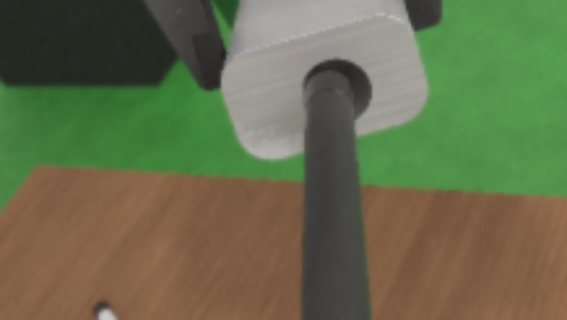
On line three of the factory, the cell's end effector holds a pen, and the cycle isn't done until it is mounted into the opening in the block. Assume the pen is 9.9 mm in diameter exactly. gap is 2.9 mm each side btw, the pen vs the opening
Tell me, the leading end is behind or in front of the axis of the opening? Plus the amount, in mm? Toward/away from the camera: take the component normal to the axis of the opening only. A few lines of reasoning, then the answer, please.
Leading end at x=328, y=90, opening at x=336, y=92
Gap along the axis ≈ 4.0 mm
Pushed straight in, it lands at x=328, y=84
Its miss has a component of 8.8 px toward the viewer
Scale that way ≈ 4.26 px/mm
Offset = 8.8 / 4.26 = 2.1 mm
Answer: 2.1 mm in front
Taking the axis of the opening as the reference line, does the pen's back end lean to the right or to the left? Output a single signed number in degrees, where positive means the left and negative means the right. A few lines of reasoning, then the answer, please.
Leading end at x=328, y=90
50 mm back along its center line: x=332, y=195
If it were straight, that would be at x=332, y=195
The difference has a component of 0.1 px to the left
At about 5.86 px/mm, that's 0.1 / 5.86 = 0.0 mm
Its back end leans asin(0.0 / 50) = 0° that way
Answer: 0
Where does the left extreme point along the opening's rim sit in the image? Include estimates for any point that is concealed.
x=300, y=94
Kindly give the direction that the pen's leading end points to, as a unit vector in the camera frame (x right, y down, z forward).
[-0.09, -0.28, 0.95]
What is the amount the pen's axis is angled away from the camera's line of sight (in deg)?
21
